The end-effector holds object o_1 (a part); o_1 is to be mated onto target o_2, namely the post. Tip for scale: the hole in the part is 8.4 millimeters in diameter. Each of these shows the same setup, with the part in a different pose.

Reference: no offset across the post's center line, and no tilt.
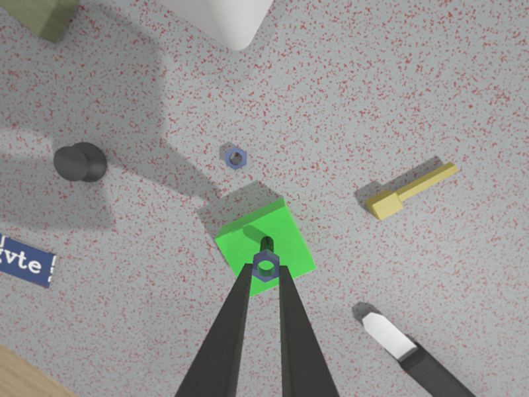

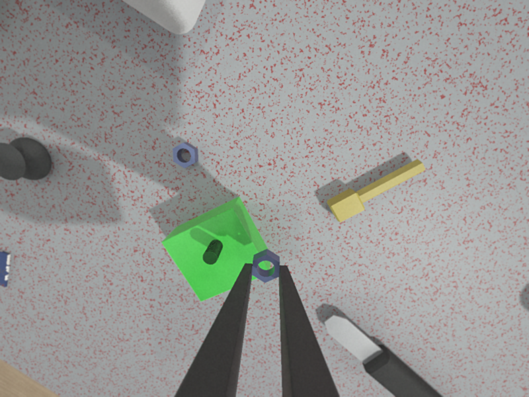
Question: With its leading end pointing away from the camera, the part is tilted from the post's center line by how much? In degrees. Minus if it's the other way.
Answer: 4

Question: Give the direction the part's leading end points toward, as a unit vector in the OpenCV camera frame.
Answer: [0.03, -0.22, 0.98]

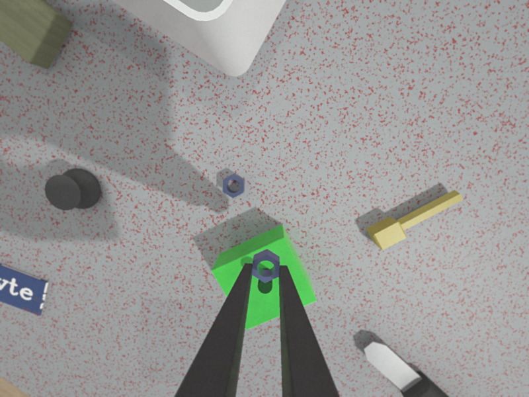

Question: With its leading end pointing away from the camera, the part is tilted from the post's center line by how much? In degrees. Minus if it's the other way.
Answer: 0

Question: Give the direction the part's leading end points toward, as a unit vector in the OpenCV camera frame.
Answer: [0.03, -0.21, 0.98]

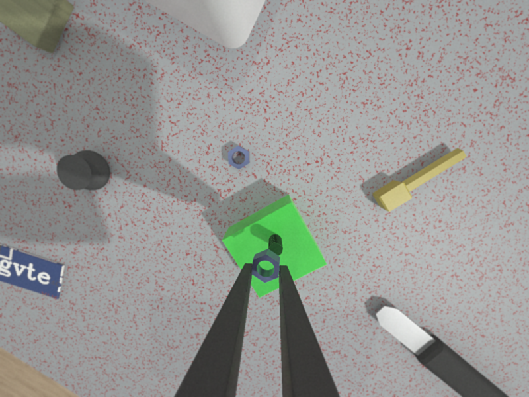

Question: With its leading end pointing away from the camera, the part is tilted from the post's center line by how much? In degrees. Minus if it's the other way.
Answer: 0

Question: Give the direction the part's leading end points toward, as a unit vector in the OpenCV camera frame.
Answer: [0.13, -0.21, 0.97]

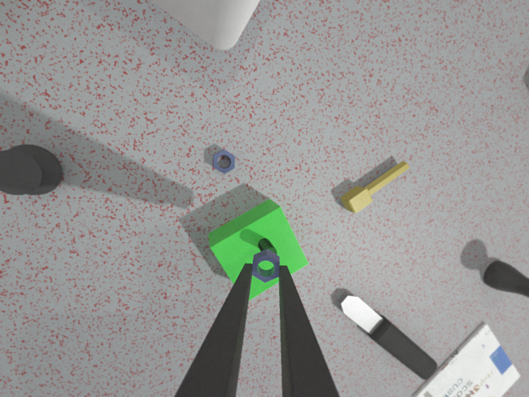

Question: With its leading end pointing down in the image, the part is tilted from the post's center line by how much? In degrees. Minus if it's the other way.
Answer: 0

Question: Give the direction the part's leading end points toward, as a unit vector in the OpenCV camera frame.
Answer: [0.03, -0.22, 0.98]

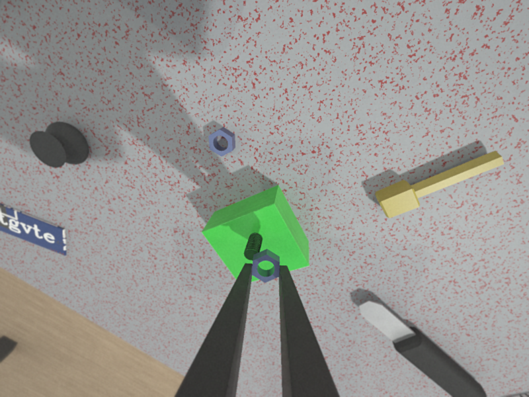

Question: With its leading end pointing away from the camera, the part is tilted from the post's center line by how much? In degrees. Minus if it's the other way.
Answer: 16

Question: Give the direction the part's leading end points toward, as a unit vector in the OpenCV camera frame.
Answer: [0.03, -0.22, 0.98]

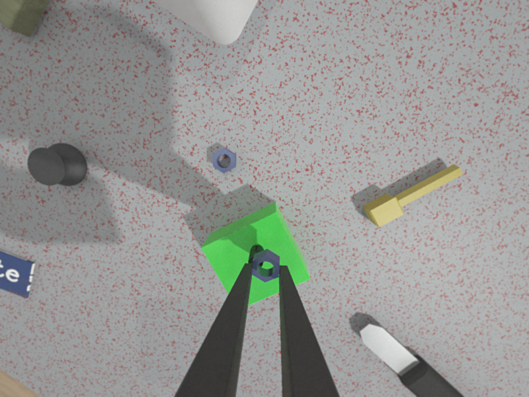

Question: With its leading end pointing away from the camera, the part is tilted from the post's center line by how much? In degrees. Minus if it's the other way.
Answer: -5

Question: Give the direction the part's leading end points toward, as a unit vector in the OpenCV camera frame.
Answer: [0.08, -0.30, 0.95]

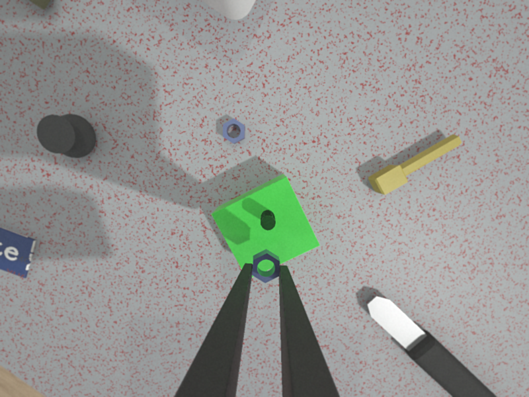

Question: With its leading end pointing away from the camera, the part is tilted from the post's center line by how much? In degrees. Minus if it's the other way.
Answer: 3

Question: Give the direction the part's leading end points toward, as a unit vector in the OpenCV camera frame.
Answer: [-0.04, -0.10, 0.99]
